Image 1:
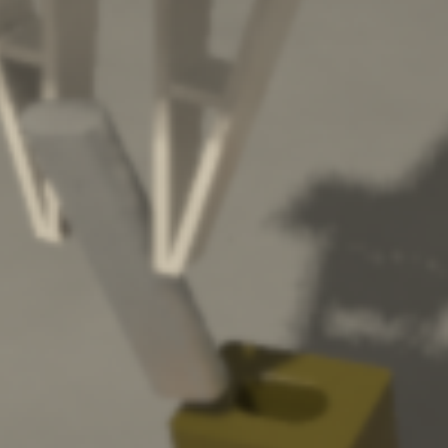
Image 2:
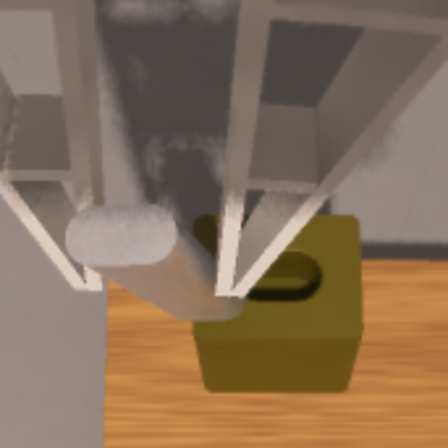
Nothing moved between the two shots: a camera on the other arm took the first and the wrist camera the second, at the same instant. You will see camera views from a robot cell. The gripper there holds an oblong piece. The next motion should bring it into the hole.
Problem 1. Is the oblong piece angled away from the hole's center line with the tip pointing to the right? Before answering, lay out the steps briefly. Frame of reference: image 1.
Tip at (189, 381)
50 mm back along its center line: (67, 126)
If it were straight, that would be at (143, 81)
The difference has a component of 80.0 px to the left
At about 7.65 px/mm, that's 80.0 / 7.65 = 10.5 mm
Its rear end leans asin(10.5 / 50) = 12° that way, so its tip points to the right
So: Yes
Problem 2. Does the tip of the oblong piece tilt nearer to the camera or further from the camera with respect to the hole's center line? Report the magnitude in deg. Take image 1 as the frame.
7° further
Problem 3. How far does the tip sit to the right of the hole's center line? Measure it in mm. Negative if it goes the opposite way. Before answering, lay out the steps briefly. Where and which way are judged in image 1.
Tip at (189, 381), hole at (280, 398)
Gap along the axis ≈ 5.1 mm
Pushed straight in, it lands at (194, 409)
Its miss has a component of 87.3 px to the left
Scale that way ≈ 6.9 px/mm
Offset = 87.3 / 6.9 = 12.7 mm
So: -12.7
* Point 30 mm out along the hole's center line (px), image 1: (258, 226)
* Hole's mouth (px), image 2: (277, 274)
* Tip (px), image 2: (205, 298)
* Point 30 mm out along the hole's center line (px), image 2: (278, 194)
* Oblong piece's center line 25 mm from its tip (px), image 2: (172, 273)
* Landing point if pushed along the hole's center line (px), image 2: (207, 309)
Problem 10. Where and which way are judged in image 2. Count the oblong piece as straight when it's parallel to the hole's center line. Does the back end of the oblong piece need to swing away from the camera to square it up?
Yes
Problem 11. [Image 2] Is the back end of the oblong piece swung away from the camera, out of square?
No
